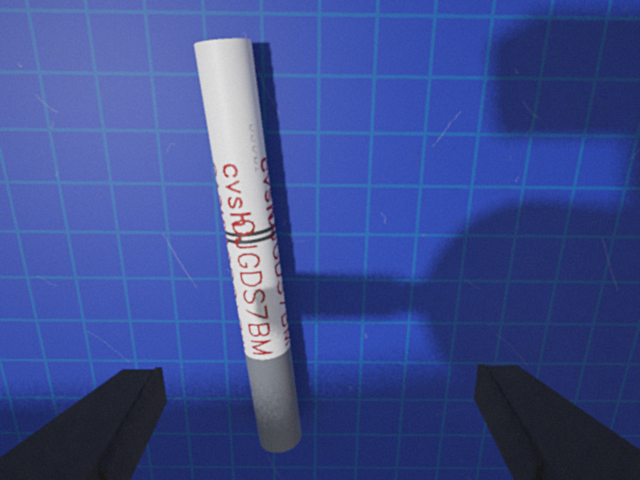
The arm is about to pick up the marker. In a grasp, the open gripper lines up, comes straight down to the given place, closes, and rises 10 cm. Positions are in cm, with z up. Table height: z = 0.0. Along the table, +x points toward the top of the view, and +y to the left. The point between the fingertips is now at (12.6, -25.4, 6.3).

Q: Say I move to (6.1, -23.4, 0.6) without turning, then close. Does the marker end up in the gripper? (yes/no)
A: yes

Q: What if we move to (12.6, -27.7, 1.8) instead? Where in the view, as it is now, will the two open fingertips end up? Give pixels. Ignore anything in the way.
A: (282, 295) and (502, 293)
